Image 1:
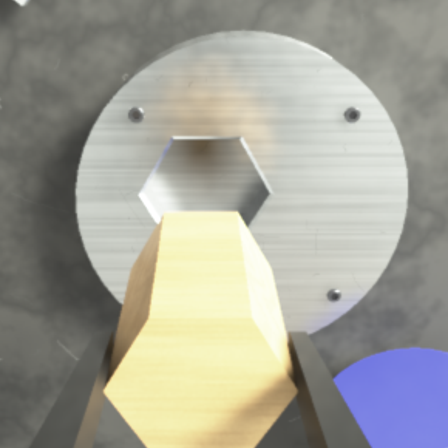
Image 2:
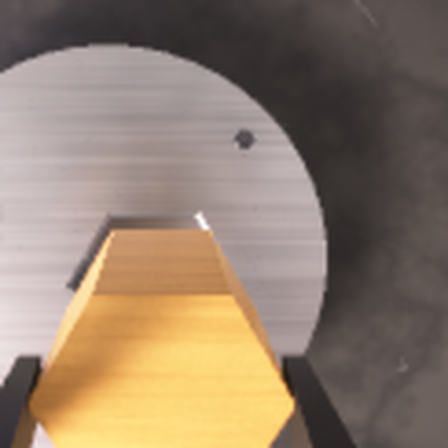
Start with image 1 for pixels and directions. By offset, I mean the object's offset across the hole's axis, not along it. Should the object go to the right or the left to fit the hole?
It should go to the right.
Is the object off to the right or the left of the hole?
It's off to the left.
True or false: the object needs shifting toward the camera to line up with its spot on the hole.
True
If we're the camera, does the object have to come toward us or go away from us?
toward us
